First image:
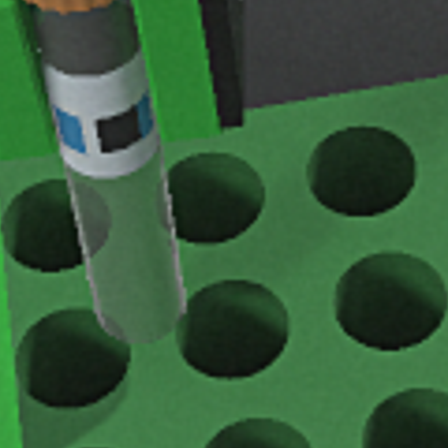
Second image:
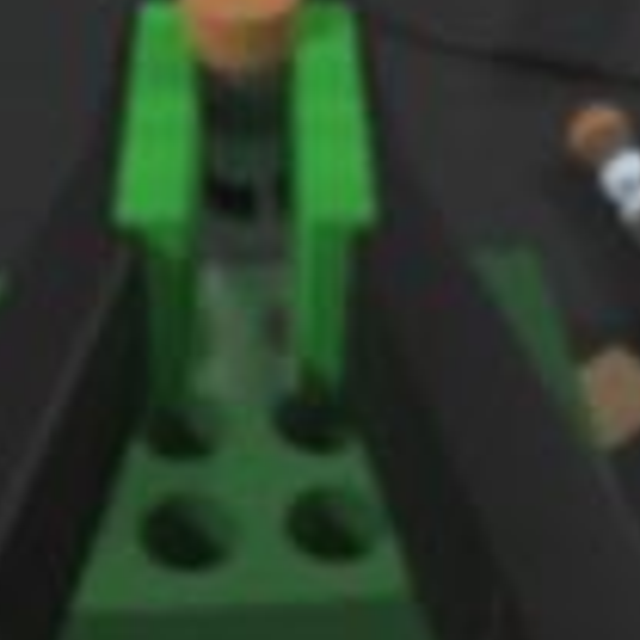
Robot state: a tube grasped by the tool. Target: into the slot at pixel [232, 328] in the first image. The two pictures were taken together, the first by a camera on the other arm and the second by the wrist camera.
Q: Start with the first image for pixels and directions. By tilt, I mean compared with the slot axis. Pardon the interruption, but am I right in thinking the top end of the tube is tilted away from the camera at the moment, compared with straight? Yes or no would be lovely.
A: Yes
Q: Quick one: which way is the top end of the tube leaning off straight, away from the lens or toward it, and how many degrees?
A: Away from the lens, 3°
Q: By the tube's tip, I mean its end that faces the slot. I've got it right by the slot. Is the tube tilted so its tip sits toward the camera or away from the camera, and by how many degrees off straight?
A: Tip toward the camera, 3°
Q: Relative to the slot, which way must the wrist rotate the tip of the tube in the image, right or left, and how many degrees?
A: Right, 2 degrees
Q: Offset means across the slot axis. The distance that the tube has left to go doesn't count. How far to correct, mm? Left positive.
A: -9.5 mm
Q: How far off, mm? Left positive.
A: 9.5 mm
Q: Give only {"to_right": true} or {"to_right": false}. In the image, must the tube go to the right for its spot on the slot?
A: {"to_right": true}
